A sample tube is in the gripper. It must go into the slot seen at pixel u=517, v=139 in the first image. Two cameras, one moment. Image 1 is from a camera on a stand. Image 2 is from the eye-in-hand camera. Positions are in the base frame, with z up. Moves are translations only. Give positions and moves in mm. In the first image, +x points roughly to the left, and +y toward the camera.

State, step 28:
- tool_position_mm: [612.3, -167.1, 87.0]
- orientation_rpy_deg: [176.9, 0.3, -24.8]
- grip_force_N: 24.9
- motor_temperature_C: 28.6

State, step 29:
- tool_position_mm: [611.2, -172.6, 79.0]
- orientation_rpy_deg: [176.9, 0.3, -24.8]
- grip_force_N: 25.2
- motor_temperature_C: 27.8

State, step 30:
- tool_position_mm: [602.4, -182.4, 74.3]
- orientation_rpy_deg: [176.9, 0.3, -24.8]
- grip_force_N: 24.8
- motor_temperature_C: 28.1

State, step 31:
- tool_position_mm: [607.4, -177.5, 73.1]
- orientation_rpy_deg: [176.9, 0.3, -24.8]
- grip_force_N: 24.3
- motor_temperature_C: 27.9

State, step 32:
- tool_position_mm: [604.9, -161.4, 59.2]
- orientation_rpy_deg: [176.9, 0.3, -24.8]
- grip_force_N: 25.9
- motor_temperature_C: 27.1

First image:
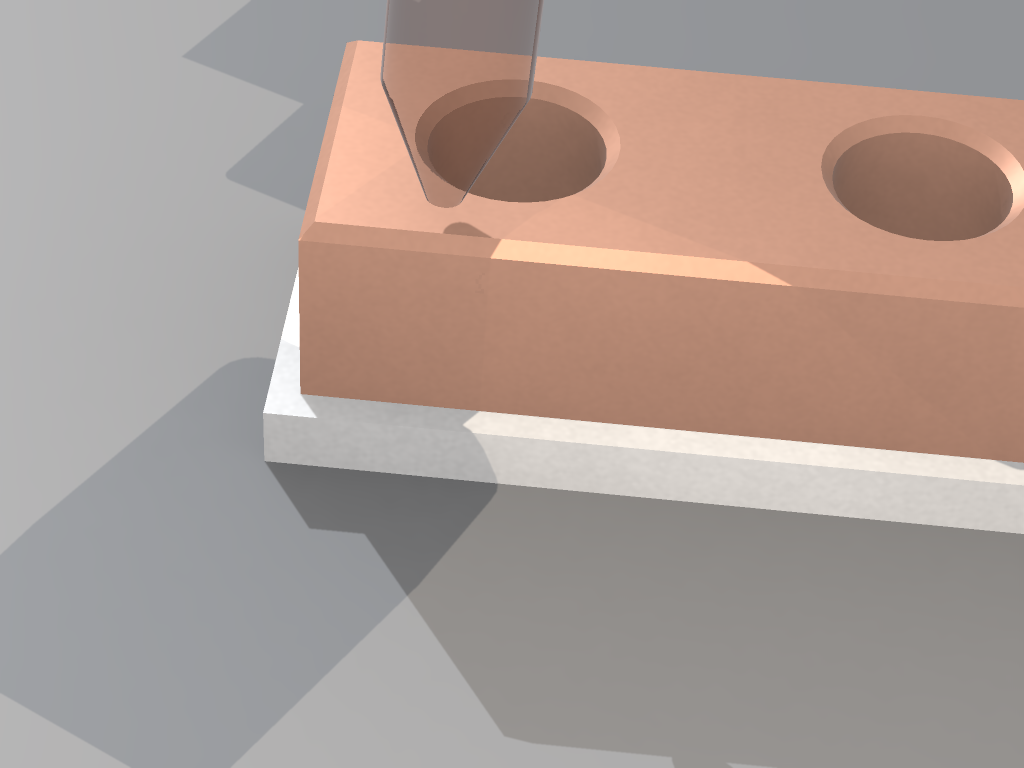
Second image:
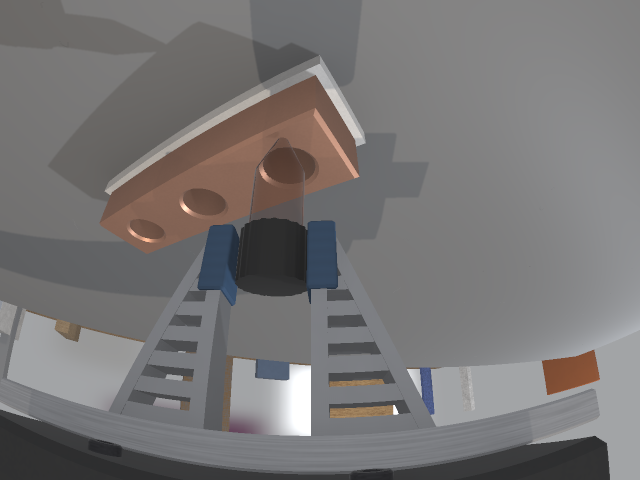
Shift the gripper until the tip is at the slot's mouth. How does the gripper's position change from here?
[-5.7, -12.5, -2.0]
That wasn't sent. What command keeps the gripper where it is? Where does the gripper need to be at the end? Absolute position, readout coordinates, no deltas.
[604.9, -161.4, 59.2]
